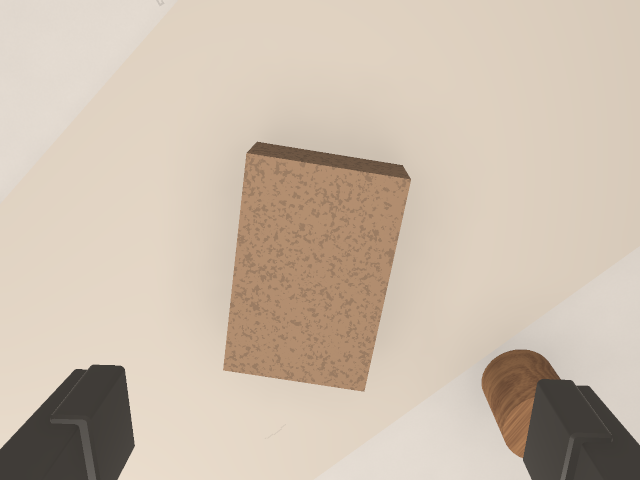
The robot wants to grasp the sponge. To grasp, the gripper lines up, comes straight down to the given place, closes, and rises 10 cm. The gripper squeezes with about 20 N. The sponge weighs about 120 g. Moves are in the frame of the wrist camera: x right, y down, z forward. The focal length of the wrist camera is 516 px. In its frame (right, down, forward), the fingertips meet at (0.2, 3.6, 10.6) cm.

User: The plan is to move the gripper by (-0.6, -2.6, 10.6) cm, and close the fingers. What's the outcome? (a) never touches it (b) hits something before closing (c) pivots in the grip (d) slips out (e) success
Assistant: e

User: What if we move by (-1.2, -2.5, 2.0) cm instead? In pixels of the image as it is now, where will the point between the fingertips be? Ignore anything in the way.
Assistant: (276, 282)
